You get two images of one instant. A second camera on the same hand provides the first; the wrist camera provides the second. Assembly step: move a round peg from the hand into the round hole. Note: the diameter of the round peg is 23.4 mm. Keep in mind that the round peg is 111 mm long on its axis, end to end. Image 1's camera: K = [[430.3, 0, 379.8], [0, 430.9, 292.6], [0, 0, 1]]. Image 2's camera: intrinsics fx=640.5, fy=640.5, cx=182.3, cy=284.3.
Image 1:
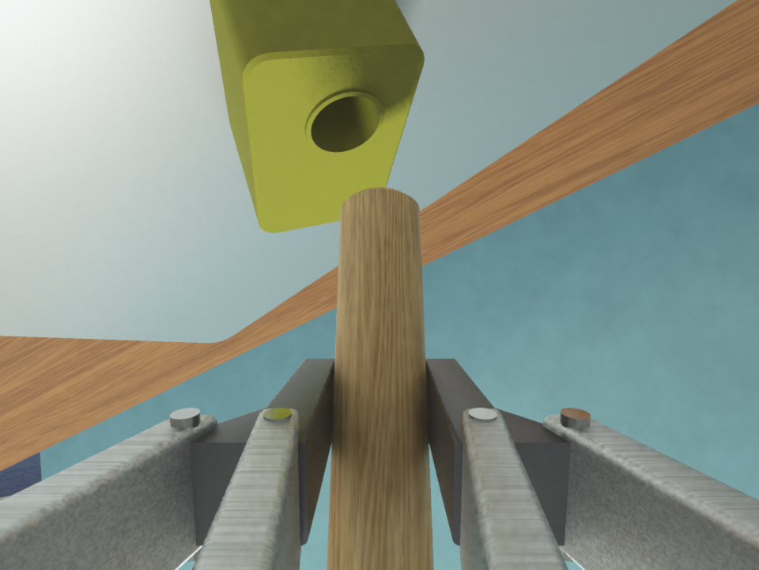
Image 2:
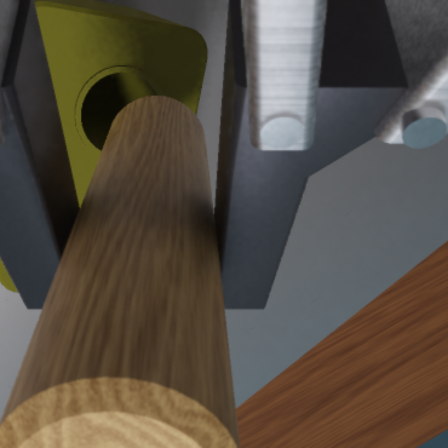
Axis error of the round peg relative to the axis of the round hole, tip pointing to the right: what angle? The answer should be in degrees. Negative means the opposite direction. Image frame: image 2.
19.7
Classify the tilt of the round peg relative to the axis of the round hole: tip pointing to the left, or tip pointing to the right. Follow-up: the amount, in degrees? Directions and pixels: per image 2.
19.7 degrees right
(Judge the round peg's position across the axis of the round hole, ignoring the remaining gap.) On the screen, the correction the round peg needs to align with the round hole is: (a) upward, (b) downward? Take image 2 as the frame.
(b) downward
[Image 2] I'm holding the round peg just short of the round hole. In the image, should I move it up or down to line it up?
down
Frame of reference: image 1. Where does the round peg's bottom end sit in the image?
(380, 206)
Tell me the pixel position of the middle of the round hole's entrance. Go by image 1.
(346, 126)
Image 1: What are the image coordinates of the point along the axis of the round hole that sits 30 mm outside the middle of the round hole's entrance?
(376, 200)
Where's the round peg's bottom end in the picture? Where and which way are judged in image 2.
(157, 143)
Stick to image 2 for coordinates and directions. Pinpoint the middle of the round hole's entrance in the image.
(121, 115)
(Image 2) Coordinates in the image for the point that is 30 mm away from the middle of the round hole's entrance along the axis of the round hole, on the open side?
(153, 143)
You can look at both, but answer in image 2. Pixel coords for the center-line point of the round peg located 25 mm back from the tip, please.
(153, 177)
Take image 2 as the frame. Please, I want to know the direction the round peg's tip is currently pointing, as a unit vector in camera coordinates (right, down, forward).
[0.00, -0.48, 0.88]
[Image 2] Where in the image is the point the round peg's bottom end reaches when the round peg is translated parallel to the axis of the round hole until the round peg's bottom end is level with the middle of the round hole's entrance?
(121, 111)
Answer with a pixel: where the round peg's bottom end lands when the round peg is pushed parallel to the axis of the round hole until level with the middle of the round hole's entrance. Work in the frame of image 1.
(345, 123)
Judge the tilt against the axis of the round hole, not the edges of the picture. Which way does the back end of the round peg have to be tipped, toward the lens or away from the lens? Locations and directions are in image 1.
Away from the lens
